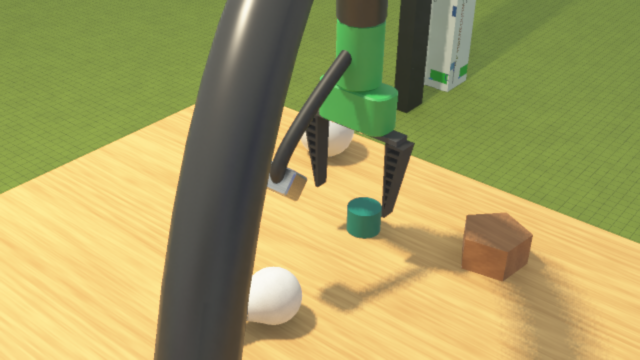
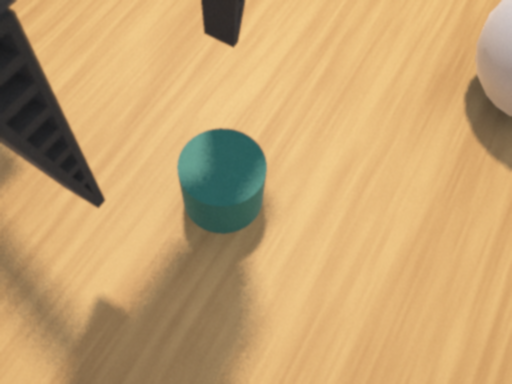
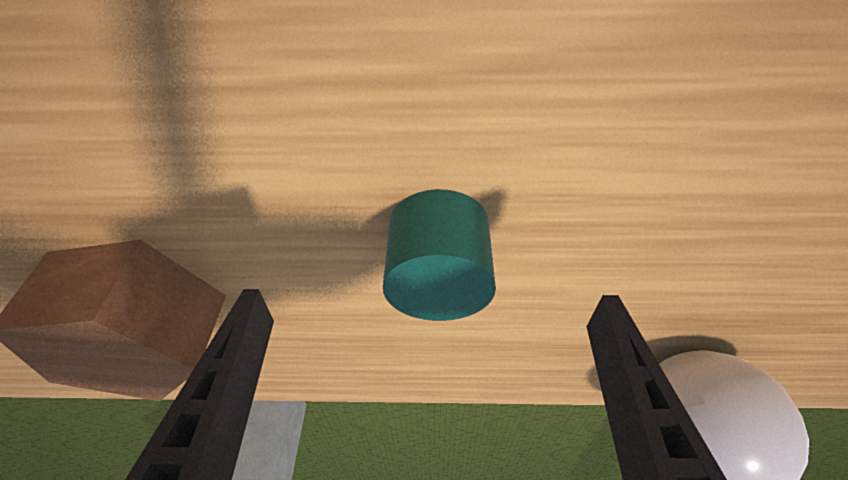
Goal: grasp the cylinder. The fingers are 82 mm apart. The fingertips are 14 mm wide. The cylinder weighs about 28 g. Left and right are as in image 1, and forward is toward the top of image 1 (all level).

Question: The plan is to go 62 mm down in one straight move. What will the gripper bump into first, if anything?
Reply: The table
